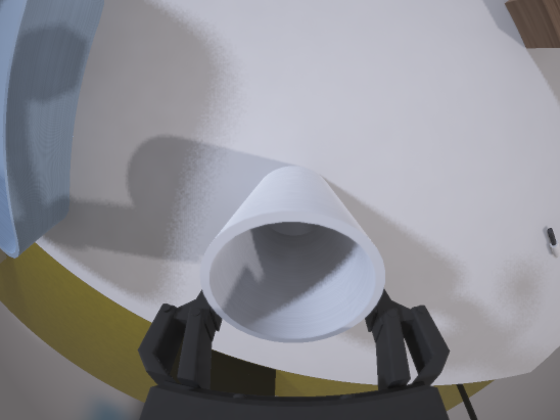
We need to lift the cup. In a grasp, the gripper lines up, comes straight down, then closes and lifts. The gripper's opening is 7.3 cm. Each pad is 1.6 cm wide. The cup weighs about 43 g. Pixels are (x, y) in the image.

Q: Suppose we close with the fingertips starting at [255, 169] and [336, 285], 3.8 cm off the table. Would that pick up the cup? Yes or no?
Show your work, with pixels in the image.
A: Way in: clear.
The fingers overlap it by 3.3 cm from their tips.
Width at the pads: 6.3 cm
Once gripped, the pads press on it head-on.
Weight: about 43 g
Center of mass: [293, 235], 0.5 cm horizontally from the middle of where it's gripped
The pads can hold that.
Answer: Yes
